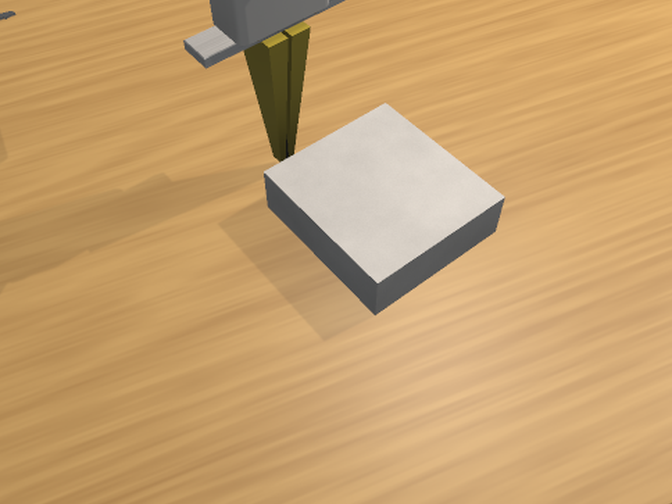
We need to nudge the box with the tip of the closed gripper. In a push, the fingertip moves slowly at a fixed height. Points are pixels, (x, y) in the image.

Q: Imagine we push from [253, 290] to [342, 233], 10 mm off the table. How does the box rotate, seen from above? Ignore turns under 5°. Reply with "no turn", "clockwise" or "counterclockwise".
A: no turn
